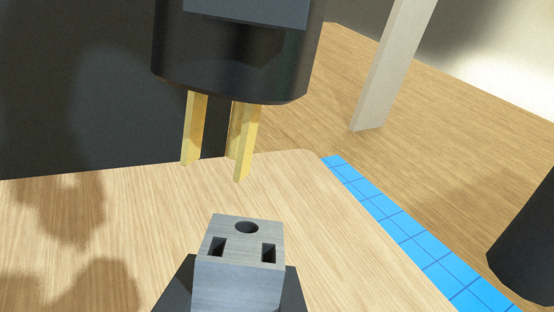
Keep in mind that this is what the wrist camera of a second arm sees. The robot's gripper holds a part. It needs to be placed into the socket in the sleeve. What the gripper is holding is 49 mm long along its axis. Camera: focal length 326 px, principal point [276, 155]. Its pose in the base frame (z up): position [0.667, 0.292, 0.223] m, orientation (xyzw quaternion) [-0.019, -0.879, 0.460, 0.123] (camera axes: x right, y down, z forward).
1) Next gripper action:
Tilt the part's back end 2.9° to the left and 2.5° away from the viewer, pivoting on its tip. Roll it 15.8° anticlockwise, as seen from its back end. Shift the part 0.7 cm to the right. Then slide it straight in.

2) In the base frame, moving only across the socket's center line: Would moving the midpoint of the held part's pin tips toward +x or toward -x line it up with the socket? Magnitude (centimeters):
0.7 cm -x

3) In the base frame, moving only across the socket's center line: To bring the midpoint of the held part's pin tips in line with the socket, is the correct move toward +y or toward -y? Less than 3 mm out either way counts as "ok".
ok

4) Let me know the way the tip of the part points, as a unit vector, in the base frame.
[0.05, 0.24, -0.97]

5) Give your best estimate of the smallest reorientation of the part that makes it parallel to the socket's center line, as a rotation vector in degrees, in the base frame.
[3, 2, 1]

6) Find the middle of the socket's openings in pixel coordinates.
[244, 238]

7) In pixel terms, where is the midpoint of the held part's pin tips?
[224, 163]

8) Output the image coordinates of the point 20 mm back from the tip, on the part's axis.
[237, 80]

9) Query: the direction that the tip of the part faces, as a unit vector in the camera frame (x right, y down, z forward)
[-0.20, 0.92, 0.32]

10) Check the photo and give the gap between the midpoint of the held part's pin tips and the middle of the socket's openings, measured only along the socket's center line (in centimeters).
2.0

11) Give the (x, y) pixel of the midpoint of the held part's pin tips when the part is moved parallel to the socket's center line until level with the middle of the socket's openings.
[216, 236]

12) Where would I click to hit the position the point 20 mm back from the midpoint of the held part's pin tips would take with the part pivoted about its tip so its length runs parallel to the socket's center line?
[233, 79]
